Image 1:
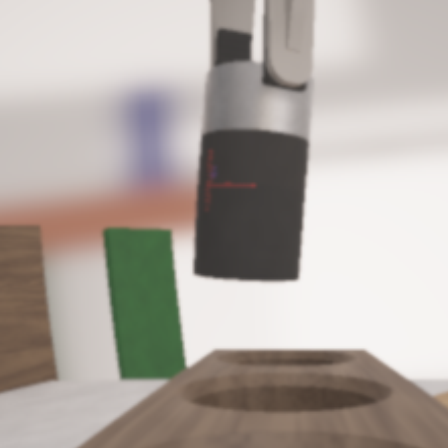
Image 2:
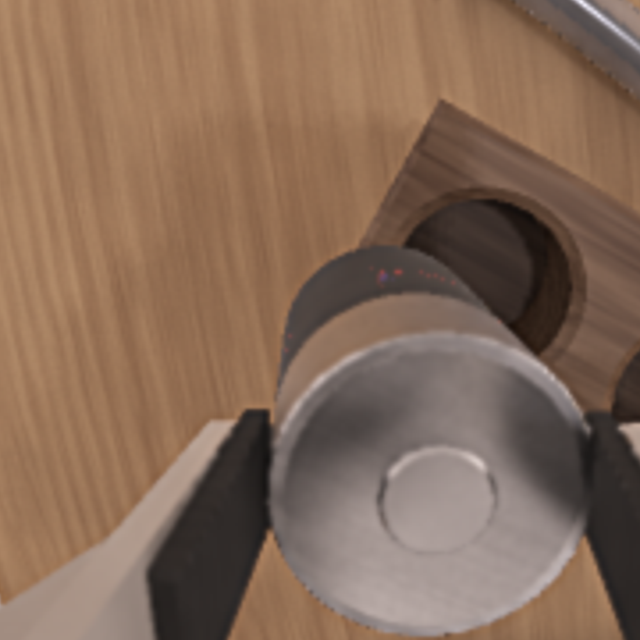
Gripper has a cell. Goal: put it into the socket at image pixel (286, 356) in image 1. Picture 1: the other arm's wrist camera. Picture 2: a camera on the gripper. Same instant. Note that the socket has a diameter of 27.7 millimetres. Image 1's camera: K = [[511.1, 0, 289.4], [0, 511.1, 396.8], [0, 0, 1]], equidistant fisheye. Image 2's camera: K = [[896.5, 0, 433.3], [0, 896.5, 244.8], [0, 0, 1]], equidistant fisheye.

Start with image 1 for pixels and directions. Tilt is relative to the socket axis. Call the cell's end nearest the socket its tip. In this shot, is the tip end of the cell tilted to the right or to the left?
It's tilted to the left.
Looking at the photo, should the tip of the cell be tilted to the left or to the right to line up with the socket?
To the right.
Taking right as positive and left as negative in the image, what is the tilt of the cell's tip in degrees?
-4°
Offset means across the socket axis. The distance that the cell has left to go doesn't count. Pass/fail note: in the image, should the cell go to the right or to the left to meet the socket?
To the right
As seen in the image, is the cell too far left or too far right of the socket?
Too far left
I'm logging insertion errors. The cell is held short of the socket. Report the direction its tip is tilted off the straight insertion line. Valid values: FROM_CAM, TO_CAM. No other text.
FROM_CAM
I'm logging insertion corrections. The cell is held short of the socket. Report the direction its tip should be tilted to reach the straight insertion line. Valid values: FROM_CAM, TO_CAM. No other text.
TO_CAM
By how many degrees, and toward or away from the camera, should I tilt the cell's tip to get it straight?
7 degrees, toward the camera.
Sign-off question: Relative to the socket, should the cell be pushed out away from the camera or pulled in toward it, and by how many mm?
In toward the camera, 11.0 mm
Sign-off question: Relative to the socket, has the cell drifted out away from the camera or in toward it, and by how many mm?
Out away from the camera, 11.0 mm
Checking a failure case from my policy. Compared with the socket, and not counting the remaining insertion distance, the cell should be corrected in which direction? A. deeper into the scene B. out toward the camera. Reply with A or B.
B
